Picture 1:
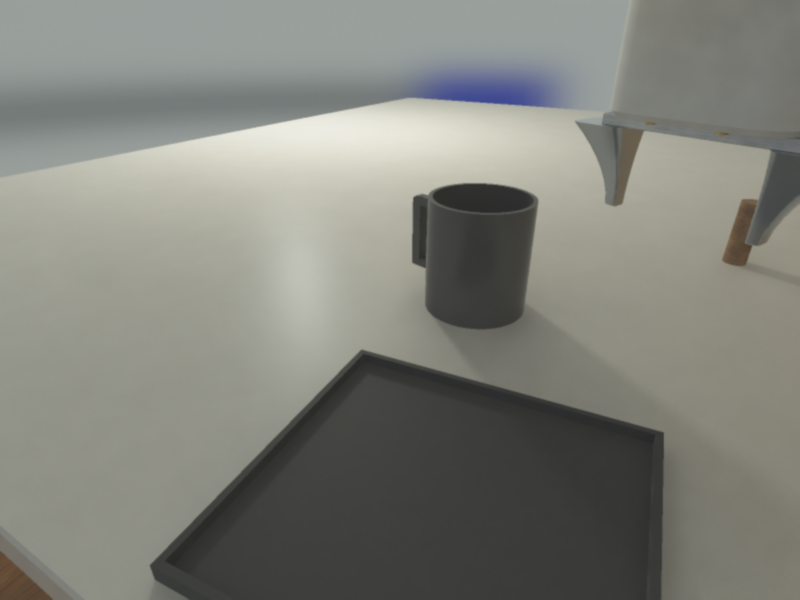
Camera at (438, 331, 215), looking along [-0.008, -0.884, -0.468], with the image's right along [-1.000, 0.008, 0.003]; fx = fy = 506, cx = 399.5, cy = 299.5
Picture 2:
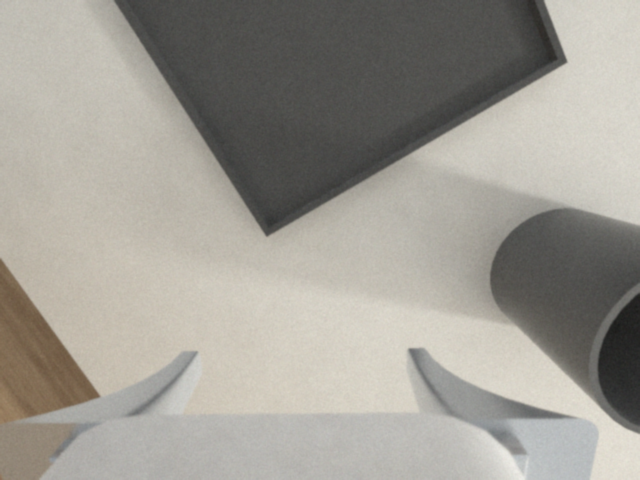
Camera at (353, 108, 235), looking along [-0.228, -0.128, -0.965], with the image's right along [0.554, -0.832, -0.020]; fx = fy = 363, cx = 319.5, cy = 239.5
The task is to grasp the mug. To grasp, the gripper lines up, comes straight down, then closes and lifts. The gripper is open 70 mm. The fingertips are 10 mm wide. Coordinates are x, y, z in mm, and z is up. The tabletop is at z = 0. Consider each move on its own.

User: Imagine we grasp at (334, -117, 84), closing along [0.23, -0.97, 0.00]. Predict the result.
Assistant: A finger hits the mug on the way in.

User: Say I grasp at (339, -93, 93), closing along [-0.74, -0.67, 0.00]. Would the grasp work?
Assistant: Yes

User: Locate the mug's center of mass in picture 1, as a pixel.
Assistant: (471, 259)

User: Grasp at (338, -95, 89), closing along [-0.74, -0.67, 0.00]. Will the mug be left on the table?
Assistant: No.

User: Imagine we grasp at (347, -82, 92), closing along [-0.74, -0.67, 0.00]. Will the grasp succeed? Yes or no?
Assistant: Yes

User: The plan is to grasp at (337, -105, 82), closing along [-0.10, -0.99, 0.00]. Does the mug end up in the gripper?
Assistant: Yes.

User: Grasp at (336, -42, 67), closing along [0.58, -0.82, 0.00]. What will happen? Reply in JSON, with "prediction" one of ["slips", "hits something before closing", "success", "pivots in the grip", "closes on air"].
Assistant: {"prediction": "success"}

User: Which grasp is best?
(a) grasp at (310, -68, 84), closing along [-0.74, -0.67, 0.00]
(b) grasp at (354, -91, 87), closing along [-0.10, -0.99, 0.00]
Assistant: (b)
